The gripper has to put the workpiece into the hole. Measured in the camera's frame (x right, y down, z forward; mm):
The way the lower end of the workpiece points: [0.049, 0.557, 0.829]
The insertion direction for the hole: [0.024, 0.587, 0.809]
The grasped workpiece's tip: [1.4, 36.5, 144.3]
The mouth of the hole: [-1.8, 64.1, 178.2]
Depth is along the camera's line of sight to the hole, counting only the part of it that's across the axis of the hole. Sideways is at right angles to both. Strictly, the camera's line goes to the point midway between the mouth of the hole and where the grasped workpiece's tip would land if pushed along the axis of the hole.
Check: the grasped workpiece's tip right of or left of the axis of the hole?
Right

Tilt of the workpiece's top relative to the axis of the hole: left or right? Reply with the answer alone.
Left

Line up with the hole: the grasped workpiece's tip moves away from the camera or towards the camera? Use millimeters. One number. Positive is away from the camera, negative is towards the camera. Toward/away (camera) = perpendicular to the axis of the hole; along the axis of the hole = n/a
-2.2

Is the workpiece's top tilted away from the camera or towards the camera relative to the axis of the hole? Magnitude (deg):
Towards, 2°
